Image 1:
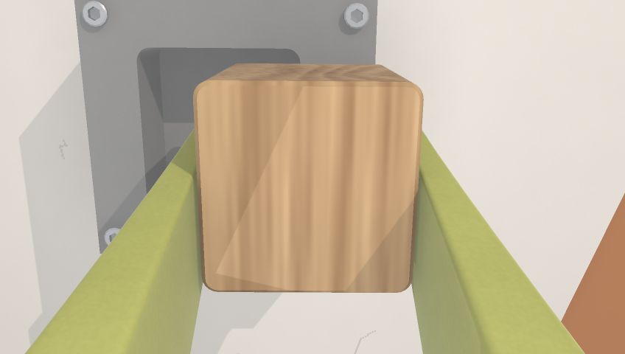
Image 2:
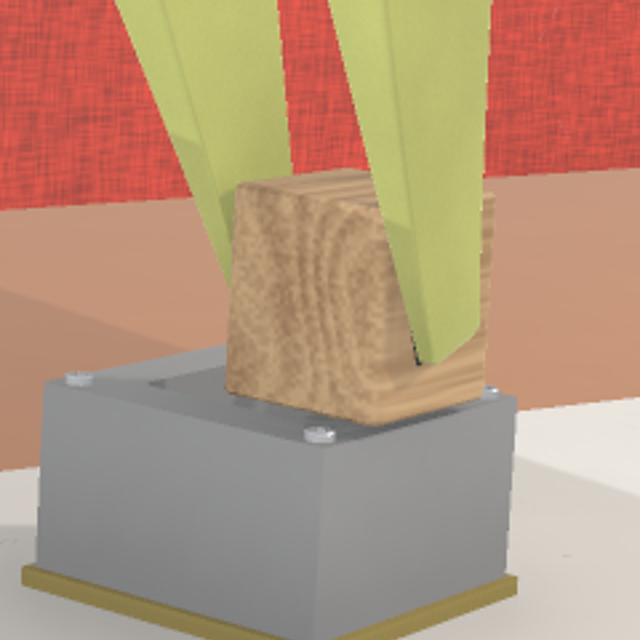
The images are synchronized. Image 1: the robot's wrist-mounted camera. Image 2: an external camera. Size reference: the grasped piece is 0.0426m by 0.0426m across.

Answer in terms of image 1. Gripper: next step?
Move the grasped piece 24.0 mm left and 3.4 mm up in the image. Then push it straight in.
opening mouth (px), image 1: x=221, y=129
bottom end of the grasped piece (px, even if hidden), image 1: x=308, y=143
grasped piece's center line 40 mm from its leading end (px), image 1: x=307, y=184
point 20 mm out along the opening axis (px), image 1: x=208, y=144
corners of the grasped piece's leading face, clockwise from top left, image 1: x=230, y=66, x=386, y=67, x=380, y=214, x=235, y=213
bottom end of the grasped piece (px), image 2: x=354, y=395
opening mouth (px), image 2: x=276, y=386
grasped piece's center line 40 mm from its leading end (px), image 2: x=365, y=216
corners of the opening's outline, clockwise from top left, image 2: x=140, y=383, x=261, y=357, x=411, y=389, x=293, y=419
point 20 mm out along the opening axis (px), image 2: x=281, y=300
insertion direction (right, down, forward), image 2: [-0.06, 0.99, 0.13]
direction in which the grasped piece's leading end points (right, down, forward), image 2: [-0.06, 0.99, 0.13]
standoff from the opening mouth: 2.8 mm
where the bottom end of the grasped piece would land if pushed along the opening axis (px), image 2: x=353, y=408
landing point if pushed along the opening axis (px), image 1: x=308, y=141
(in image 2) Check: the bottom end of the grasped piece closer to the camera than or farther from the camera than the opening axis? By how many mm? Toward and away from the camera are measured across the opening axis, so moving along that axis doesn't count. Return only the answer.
closer, 16.9 mm
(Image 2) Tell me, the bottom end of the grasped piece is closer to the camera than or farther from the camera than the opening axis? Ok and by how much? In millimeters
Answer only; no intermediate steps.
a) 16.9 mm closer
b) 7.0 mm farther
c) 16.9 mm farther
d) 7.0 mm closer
a
